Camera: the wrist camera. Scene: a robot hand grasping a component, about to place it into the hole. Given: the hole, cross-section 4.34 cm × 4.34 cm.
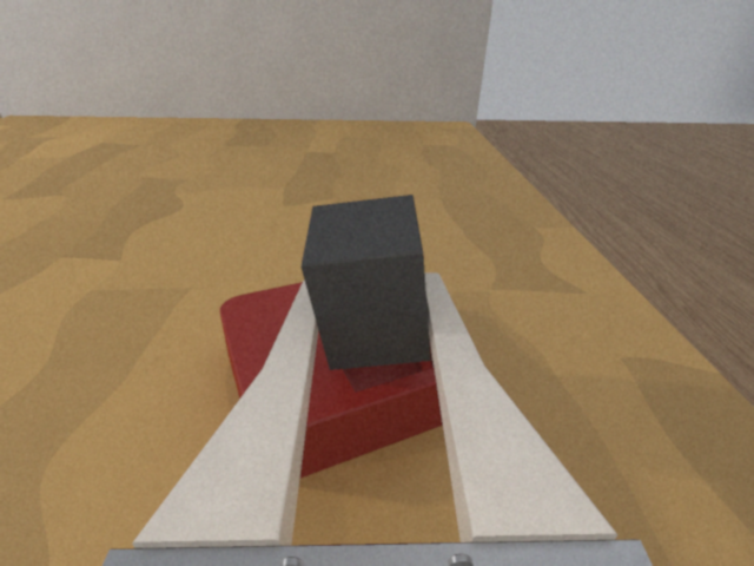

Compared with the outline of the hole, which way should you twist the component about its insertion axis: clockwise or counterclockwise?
Twist it counterclockwise.

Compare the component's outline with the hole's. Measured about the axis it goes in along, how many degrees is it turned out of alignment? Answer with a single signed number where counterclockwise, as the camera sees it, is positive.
-24 degrees

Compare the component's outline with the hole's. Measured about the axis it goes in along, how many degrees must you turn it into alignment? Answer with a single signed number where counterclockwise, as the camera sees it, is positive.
+24 degrees

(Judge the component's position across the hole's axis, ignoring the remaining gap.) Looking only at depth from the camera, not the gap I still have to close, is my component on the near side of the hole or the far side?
It's on the near side.

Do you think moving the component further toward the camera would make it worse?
Yes

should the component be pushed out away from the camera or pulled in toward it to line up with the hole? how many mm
pushed out away from the camera, 3 mm

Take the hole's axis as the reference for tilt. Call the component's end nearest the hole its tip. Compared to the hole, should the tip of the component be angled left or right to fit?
Left.

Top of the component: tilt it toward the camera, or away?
Away

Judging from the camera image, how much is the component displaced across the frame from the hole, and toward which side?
3 mm toward the left

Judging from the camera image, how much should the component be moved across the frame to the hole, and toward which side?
3 mm toward the right
